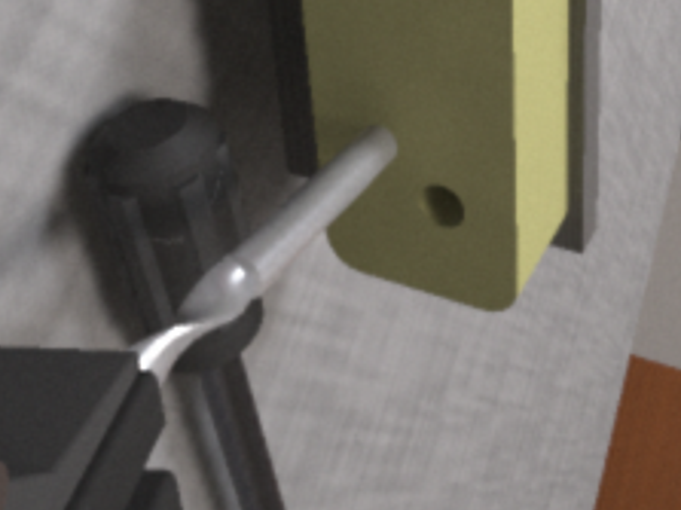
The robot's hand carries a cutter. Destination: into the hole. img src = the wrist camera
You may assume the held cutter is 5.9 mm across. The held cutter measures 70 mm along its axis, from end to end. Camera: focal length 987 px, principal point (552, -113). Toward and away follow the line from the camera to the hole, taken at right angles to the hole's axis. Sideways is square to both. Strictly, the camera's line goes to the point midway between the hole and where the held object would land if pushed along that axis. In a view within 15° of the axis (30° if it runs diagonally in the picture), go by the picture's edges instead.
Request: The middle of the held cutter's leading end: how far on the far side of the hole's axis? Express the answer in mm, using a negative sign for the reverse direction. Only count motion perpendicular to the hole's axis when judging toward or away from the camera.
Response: -1.9

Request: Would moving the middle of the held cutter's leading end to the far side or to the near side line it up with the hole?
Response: Far side

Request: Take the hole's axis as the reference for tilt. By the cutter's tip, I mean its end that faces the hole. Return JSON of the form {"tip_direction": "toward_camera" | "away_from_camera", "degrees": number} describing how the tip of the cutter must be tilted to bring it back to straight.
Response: {"tip_direction": "toward_camera", "degrees": 3}

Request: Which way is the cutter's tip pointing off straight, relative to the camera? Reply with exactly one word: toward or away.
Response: away

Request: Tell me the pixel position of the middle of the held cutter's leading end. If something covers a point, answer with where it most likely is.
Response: (380, 141)

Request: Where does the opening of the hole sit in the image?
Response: (441, 206)

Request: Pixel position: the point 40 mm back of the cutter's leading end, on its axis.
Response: (184, 331)

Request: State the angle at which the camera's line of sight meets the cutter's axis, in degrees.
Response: 44°

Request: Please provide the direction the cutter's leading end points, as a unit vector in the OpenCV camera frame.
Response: [0.36, -0.27, 0.89]

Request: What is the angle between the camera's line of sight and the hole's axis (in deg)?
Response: 47°

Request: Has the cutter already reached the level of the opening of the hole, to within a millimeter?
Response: Yes

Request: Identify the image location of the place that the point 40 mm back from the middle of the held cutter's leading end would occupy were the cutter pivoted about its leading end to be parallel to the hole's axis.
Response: (185, 350)

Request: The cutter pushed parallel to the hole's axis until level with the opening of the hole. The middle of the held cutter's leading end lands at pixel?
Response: (382, 140)
